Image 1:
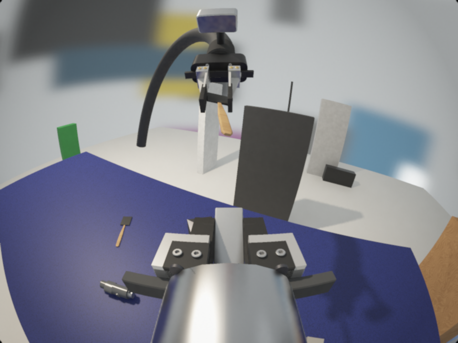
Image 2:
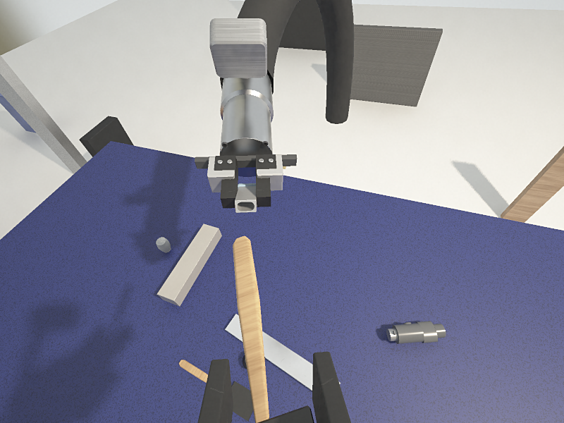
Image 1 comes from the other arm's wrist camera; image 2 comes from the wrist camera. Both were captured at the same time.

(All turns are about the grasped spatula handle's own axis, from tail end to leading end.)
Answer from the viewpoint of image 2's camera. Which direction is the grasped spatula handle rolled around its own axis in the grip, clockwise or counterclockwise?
Counterclockwise
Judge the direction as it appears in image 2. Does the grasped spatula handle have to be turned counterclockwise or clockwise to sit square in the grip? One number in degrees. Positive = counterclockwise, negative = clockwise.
-16
